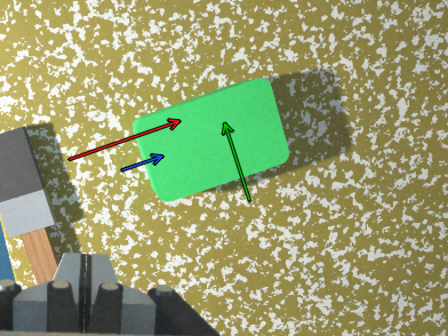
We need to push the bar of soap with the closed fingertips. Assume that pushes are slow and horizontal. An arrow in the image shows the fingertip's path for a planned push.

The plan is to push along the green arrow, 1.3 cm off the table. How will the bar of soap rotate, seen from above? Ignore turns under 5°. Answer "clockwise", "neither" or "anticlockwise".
anticlockwise
